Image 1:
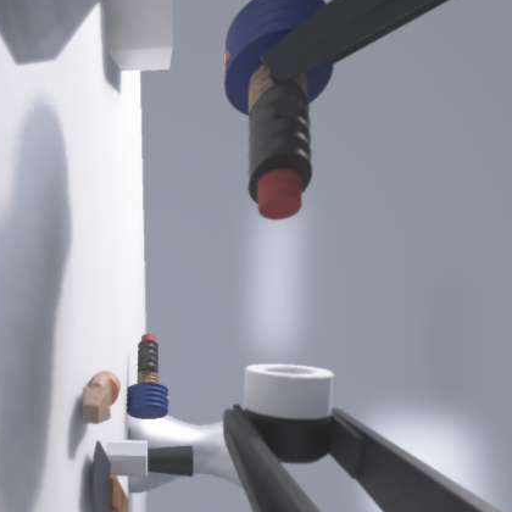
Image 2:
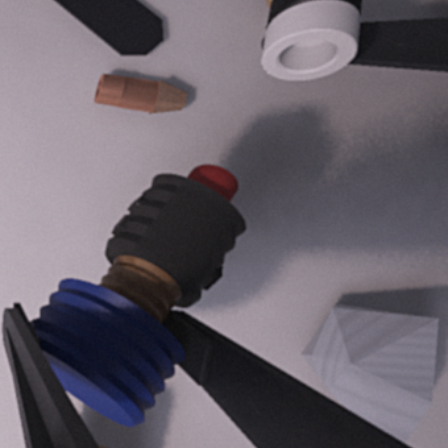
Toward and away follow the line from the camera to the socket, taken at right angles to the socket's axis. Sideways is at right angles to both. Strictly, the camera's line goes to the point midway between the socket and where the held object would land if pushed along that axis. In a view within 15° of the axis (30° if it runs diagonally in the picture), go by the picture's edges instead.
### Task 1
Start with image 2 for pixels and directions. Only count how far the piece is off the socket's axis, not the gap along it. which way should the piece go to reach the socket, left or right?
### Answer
right
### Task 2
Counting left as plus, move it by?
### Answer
-18.5 mm
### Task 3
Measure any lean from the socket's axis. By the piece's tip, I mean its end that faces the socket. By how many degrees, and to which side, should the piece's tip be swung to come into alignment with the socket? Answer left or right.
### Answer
18 degrees, left
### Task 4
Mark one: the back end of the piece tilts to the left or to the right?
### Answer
left
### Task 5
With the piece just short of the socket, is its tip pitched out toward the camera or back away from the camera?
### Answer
Back away from the camera
